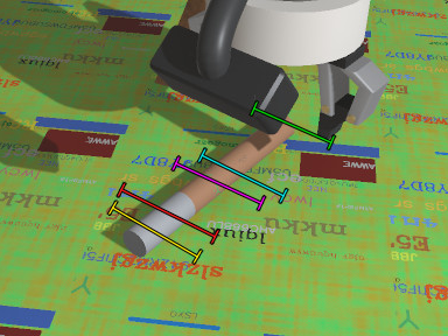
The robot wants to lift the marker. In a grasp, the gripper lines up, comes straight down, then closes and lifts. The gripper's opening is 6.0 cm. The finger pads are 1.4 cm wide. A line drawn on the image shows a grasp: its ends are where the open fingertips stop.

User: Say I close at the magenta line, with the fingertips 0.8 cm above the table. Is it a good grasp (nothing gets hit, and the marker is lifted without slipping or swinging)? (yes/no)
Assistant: yes
